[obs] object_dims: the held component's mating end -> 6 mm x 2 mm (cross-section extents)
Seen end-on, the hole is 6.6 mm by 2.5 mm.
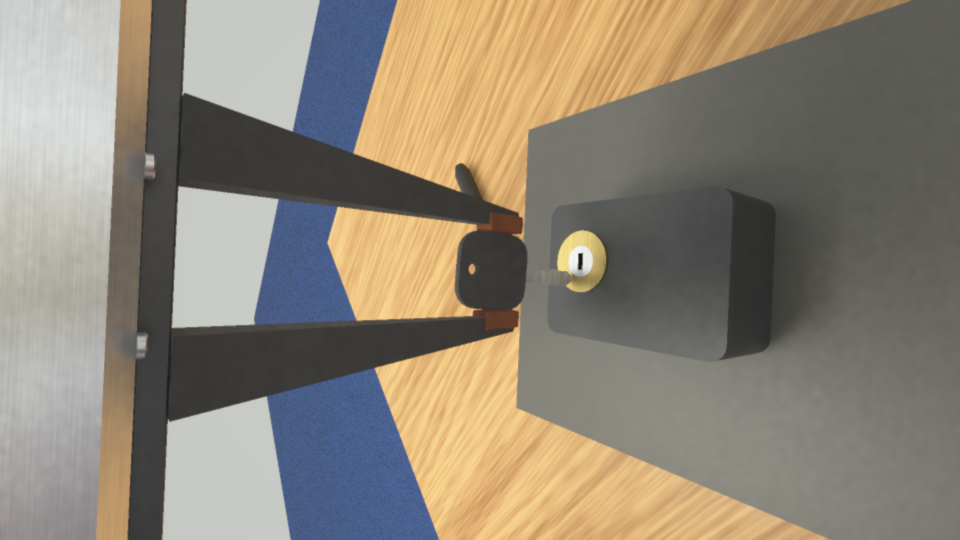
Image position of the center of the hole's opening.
x=580, y=261
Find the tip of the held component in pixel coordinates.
x=570, y=278
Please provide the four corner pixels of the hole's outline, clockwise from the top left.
x=578, y=252, x=583, y=252, x=582, y=269, x=577, y=269
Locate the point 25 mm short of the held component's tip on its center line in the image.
x=518, y=273
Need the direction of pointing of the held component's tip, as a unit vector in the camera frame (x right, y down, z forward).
[0.87, 0.09, 0.48]
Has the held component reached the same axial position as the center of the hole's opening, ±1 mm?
Yes
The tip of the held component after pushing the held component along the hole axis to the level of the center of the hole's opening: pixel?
x=571, y=278
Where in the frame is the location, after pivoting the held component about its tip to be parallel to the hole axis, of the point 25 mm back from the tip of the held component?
x=524, y=277
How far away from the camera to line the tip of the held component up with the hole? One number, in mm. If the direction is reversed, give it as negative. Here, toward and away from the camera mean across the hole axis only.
-4.3
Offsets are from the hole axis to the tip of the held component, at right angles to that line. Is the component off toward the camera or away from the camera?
away from the camera
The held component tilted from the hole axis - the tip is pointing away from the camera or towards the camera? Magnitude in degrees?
8° towards
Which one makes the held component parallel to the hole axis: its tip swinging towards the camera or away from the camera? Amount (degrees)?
8° away
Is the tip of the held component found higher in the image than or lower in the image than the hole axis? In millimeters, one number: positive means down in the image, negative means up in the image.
7.1
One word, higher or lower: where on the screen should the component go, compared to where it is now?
higher
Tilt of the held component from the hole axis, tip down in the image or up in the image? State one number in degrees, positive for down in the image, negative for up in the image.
3
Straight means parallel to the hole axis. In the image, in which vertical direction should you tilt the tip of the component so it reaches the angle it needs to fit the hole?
Up
